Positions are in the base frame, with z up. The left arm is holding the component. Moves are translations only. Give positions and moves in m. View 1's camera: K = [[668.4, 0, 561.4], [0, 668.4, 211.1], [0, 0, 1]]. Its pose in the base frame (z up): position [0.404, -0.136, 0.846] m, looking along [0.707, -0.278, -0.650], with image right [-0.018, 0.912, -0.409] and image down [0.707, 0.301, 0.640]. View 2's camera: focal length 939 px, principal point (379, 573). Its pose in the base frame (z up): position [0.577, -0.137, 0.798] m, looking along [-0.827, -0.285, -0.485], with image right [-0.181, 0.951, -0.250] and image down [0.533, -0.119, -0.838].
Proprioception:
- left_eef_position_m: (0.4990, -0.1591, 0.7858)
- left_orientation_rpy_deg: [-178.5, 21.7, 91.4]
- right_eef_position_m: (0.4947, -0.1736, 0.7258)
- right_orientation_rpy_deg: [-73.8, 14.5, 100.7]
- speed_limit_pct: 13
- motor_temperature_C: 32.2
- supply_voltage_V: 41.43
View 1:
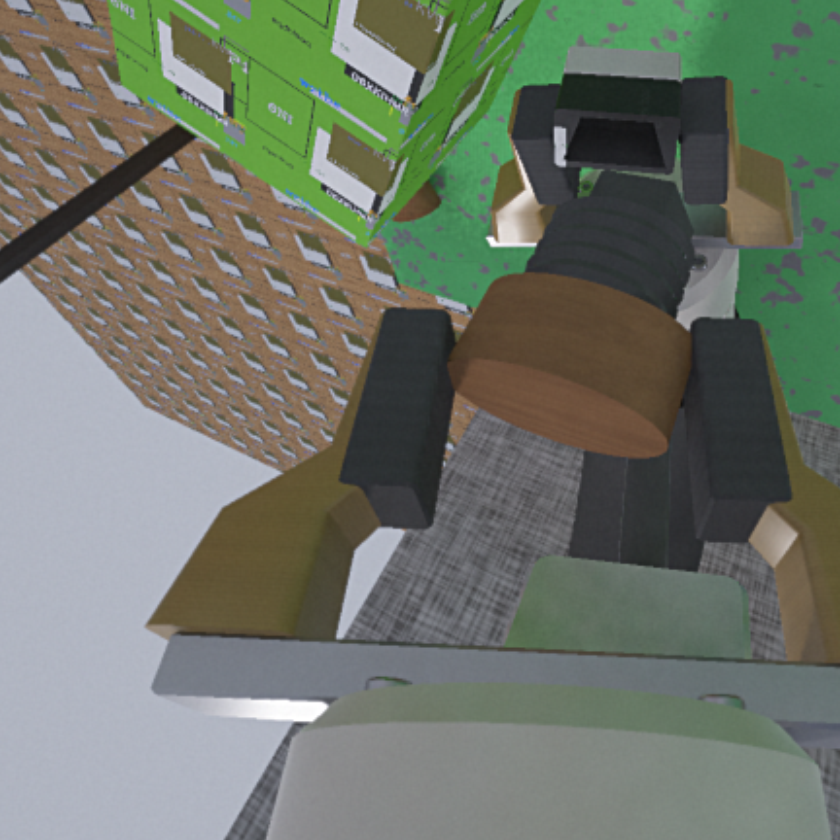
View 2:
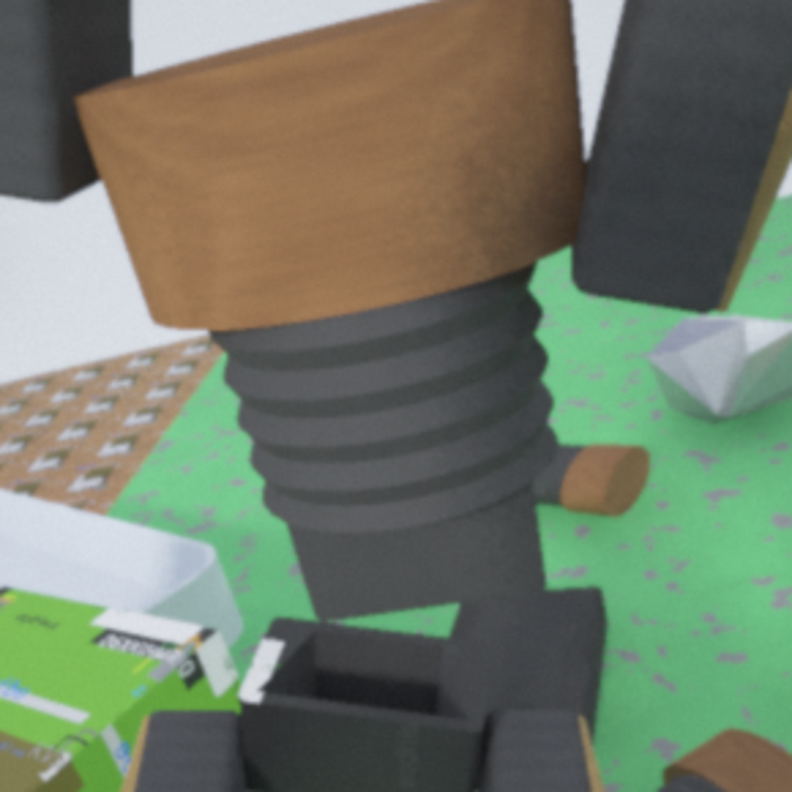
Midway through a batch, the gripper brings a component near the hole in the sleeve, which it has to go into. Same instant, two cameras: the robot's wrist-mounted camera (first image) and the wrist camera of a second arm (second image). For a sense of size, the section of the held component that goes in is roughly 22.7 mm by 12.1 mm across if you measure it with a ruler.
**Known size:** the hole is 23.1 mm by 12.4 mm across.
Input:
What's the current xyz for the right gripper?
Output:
(0.4947, -0.1736, 0.7258)
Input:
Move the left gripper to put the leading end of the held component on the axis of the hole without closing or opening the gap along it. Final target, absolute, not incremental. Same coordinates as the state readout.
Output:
(0.4976, -0.1650, 0.7876)
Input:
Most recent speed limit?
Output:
13%
